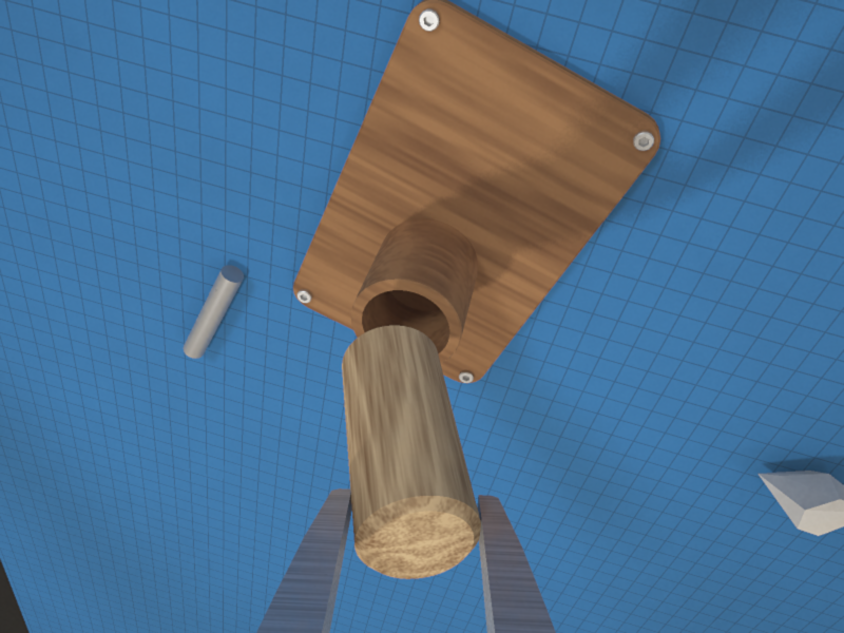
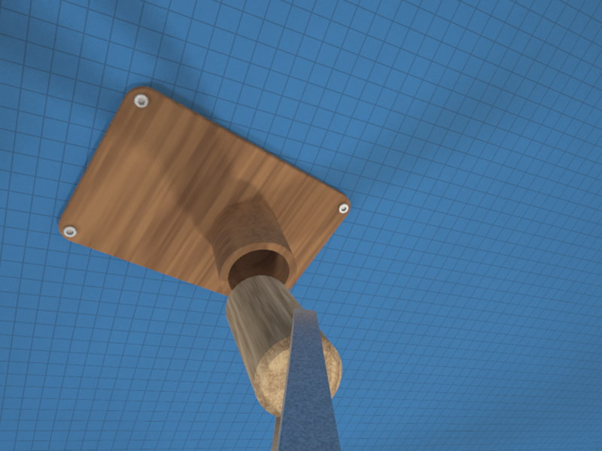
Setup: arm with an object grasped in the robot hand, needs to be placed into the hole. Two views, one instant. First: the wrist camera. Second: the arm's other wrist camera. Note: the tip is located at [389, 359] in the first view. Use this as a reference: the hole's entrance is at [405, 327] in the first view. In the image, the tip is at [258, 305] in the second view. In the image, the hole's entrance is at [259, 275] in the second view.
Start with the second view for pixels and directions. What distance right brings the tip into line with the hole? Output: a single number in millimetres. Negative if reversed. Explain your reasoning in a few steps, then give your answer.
Tip at [258, 305], hole at [259, 275]
Gap along the axis ≈ 19.7 mm
Pushed straight in, it lands at [248, 274]
Its miss has a component of 9.8 px left
Scale that way ≈ 2.4 px/mm
Offset = 9.8 / 2.4 = 4.1 mm
Answer: 4.1

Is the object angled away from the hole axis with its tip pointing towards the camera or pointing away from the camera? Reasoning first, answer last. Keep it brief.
If it were straight, the object would be seen about 43° from end-on
It's seen about 24° from end-on
Its rear end leans 43 - 24 = 19° towards the camera, so its tip points away from the camera
Answer: away

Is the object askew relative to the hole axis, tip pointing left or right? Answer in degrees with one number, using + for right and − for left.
-6

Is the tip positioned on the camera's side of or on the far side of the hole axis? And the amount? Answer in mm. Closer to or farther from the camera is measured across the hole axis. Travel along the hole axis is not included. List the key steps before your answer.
The second view: tip at [258, 305], hole at [259, 275]
The first view: tip at [389, 359], hole at [405, 327]
Let g be the gap along the axis, d the offset away from the second view's camera, and s the offset to the right in the second view
s ≈ -4.1 mm
In the second view it looks 10.9 mm out along the axis: 0.63 g + 0.77 d + 0.01 s = 10.9
In the first view it looks -0.9 mm across the axis (right is positive): -0.79 d + 0.61 s = -0.9
Solving: g = 19.8 mm, d = -2.0 mm
Answer: 2.0 mm to the camera's side

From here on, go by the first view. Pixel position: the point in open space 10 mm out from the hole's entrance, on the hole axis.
[397, 349]

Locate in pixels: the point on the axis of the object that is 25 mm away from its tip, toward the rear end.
[400, 427]

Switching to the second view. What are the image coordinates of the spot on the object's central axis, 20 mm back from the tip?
[269, 326]

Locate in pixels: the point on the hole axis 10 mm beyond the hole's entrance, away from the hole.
[264, 290]

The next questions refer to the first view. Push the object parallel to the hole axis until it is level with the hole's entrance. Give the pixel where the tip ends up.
[406, 315]
